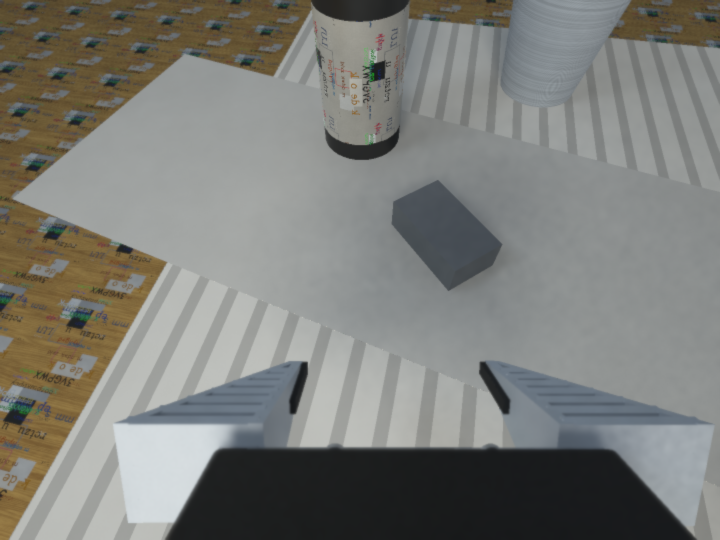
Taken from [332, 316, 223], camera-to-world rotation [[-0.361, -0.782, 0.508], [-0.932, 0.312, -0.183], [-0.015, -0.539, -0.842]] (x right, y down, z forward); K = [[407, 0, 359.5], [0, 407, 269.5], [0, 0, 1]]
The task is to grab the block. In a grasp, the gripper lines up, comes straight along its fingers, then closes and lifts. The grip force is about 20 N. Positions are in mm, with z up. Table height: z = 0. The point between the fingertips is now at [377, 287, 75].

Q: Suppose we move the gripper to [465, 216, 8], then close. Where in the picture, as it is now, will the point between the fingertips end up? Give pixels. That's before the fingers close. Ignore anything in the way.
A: [433, 241]

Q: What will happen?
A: A finger hits the block on the way in.

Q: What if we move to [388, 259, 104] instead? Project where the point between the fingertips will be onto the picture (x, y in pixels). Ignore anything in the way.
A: [460, 279]

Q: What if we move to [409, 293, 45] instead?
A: [352, 330]

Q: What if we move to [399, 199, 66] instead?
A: [548, 261]

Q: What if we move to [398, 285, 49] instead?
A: [376, 342]

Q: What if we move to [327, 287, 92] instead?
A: [468, 507]

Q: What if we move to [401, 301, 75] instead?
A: [337, 324]

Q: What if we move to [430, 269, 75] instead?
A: [384, 245]

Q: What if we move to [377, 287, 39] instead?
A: [389, 394]
